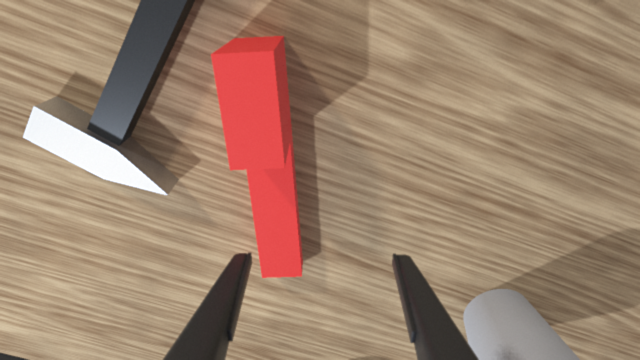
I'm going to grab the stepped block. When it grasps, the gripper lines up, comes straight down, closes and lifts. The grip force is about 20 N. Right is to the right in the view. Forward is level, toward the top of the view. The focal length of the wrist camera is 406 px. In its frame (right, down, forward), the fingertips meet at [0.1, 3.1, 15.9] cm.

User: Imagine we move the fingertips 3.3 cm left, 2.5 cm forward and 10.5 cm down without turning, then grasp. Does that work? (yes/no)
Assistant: yes

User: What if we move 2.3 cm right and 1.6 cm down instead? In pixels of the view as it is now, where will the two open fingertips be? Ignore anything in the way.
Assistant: [310, 235] and [439, 236]

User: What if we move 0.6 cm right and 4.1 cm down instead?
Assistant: [277, 205] and [391, 205]
